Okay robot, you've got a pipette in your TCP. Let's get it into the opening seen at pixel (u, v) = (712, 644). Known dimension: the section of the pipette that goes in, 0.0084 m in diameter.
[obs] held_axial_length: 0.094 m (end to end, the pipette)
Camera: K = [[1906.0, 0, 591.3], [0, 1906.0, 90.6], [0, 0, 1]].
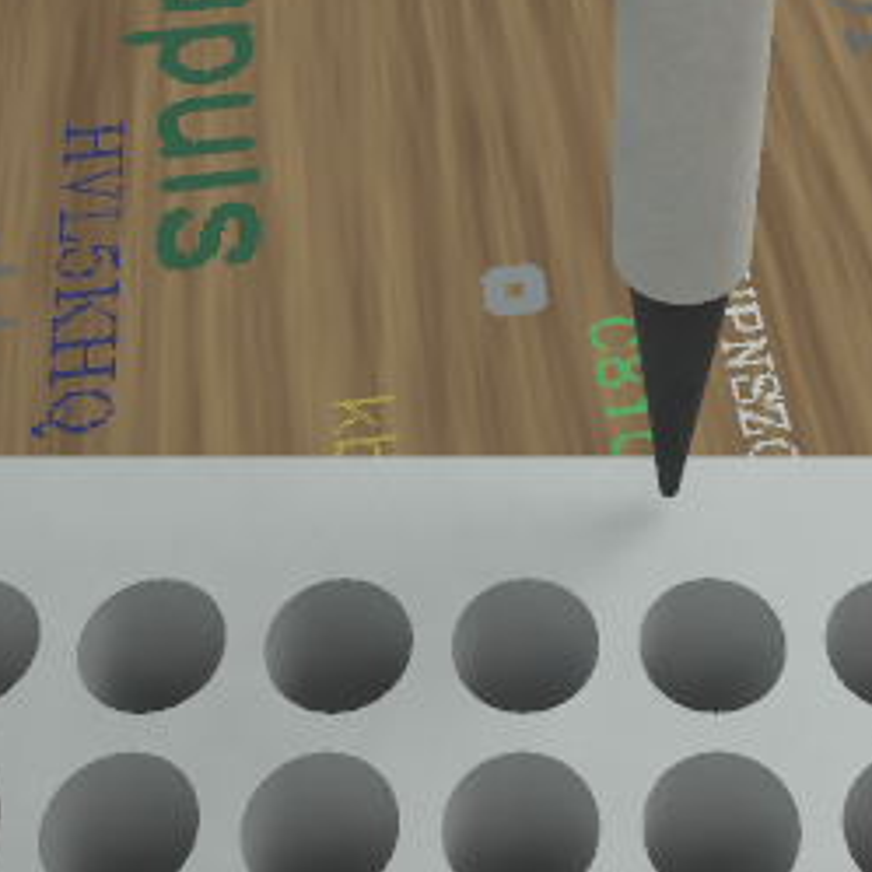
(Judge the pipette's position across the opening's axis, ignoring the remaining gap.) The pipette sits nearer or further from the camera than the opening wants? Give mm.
Further, 13 mm.
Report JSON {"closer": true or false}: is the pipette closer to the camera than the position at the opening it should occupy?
{"closer": false}
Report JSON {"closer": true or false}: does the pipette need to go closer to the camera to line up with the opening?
{"closer": true}
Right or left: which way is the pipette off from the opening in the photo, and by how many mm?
Left, 5 mm
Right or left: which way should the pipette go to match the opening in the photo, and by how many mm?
Right, 5 mm
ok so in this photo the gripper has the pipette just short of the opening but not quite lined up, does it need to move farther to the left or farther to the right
farther to the right
